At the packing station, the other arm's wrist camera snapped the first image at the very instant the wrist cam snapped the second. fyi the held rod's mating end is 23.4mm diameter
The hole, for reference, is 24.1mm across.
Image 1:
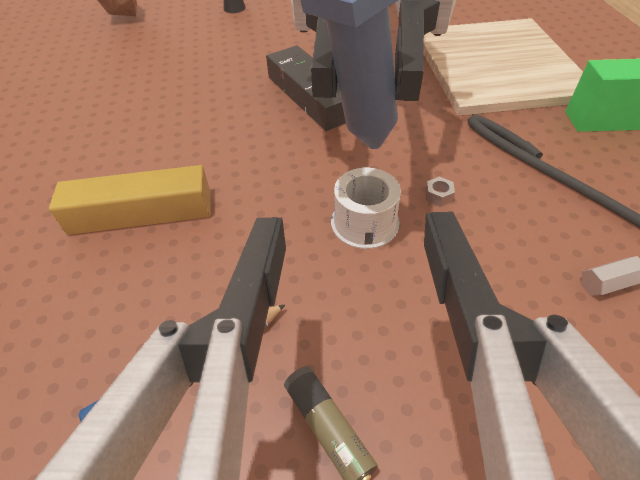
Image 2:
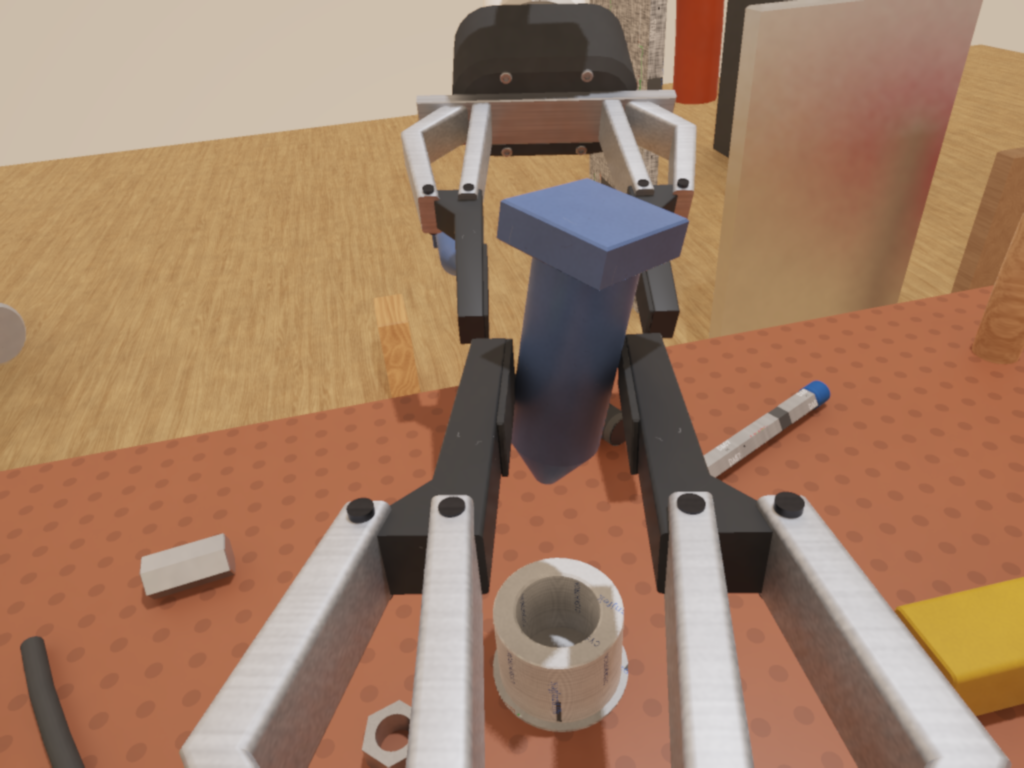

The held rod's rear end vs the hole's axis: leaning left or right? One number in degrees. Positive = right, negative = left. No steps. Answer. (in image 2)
10
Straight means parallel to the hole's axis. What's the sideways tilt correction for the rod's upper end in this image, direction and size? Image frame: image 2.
Left, 10°
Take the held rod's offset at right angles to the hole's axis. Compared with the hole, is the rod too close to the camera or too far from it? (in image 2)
Too far
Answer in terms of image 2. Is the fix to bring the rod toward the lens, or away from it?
Toward the lens, 11.7 mm.
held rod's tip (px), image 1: (375, 144)
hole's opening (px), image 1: (367, 189)
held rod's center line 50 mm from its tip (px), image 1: (361, 43)
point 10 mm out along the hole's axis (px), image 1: (368, 175)
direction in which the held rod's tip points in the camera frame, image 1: [0.20, 0.63, 0.75]
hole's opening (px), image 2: (557, 608)
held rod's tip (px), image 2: (546, 476)
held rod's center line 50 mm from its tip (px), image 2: (577, 311)
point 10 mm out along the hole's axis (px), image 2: (556, 585)
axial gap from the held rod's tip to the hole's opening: 39.9 mm
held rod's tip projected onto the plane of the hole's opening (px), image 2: (551, 575)
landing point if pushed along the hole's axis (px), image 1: (370, 204)
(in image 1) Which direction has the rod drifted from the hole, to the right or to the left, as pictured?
It has drifted to the right.
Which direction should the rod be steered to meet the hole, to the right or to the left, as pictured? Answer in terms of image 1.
It should be steered to the left.
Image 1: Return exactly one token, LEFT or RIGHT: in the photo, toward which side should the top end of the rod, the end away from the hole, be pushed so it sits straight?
RIGHT
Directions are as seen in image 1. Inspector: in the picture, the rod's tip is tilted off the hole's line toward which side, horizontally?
Right
